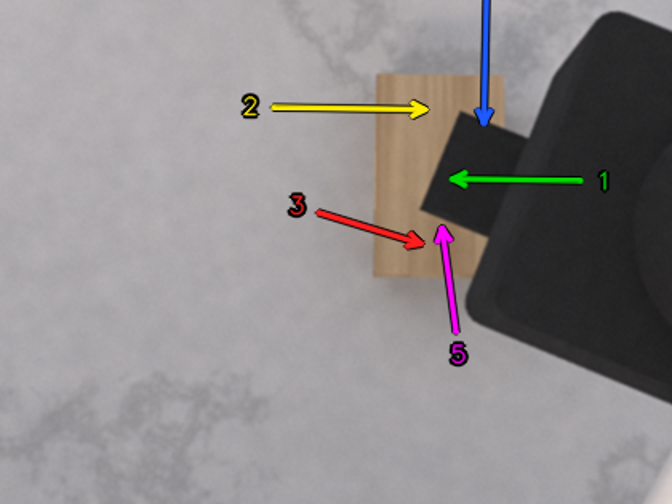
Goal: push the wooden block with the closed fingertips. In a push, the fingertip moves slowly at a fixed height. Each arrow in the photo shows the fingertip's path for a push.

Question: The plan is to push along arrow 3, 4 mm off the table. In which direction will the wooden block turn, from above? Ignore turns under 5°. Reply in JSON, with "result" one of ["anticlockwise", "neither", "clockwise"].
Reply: {"result": "anticlockwise"}
